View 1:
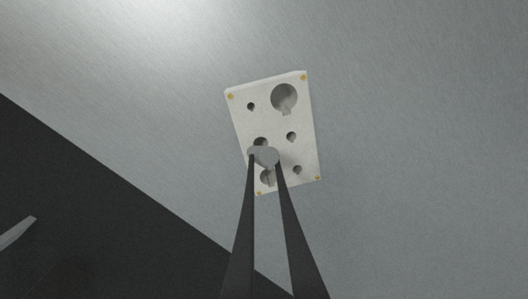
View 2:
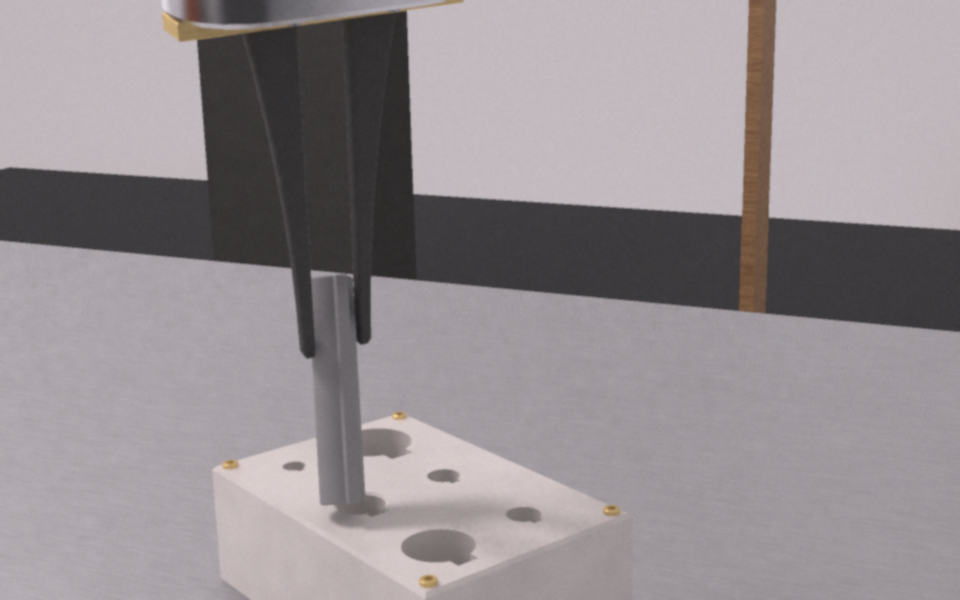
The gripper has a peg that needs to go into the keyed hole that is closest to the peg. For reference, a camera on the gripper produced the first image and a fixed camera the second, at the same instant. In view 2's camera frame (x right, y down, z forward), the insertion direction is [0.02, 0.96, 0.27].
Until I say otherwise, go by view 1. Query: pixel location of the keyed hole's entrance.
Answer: [260, 144]

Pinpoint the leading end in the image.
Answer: [253, 152]

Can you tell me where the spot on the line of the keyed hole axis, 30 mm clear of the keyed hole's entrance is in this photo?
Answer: [263, 154]

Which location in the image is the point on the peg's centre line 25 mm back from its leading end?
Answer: [256, 153]

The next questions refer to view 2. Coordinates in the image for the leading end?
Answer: [342, 503]

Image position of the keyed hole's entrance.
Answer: [361, 502]

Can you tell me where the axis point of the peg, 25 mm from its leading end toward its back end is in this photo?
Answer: [339, 435]

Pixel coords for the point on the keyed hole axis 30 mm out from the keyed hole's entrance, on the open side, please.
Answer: [357, 428]

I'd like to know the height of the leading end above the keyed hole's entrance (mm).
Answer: 5.1 mm

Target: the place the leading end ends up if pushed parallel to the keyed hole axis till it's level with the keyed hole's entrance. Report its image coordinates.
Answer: [343, 516]

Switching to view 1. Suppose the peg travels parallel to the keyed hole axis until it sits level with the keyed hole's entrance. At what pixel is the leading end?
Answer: [253, 150]

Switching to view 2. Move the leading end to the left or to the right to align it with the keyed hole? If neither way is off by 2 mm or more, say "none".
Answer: right

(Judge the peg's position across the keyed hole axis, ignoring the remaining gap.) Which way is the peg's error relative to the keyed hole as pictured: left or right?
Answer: Left

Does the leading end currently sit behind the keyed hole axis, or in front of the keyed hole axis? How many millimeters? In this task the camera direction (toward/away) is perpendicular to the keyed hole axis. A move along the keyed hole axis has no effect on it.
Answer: in front, 11.0 mm

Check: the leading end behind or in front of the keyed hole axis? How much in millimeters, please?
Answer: in front, 11.0 mm

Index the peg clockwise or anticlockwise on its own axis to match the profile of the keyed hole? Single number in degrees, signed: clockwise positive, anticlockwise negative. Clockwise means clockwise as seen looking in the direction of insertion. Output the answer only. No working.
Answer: -9

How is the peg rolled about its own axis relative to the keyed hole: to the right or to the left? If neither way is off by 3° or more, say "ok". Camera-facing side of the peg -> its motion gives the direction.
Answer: left

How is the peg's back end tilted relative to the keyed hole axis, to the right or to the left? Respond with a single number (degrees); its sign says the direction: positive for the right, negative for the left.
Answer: 0

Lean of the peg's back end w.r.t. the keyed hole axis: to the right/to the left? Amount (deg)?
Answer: 0°

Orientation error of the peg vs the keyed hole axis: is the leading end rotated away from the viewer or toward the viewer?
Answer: toward

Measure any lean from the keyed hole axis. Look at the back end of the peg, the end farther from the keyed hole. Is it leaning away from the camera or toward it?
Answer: Away

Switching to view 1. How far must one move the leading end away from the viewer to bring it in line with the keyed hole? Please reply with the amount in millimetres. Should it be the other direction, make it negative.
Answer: -6.5

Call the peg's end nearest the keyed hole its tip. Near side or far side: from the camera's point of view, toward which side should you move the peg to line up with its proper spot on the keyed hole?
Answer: Near side
